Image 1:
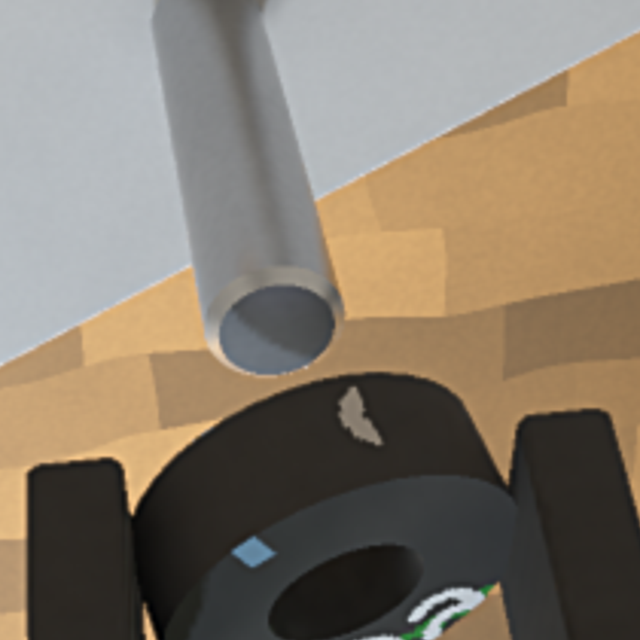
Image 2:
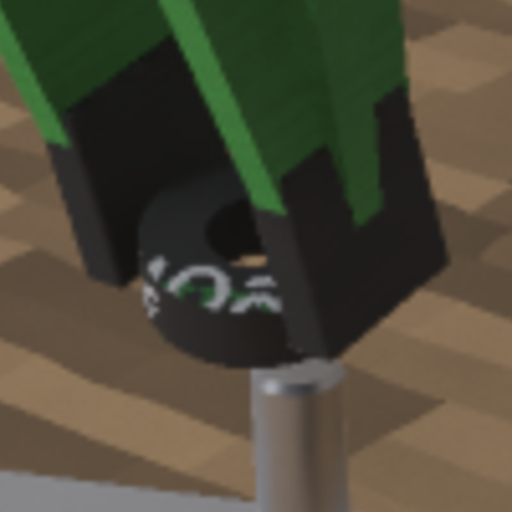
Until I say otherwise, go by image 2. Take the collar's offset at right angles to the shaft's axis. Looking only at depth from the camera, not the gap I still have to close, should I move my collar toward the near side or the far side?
Toward the far side.

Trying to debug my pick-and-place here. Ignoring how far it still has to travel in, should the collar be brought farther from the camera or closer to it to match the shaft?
Farther

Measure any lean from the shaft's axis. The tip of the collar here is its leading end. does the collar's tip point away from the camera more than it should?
yes

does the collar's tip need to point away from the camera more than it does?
no

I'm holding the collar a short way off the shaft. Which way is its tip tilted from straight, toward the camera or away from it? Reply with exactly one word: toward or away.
away

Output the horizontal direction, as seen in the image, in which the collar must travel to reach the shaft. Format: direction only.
right
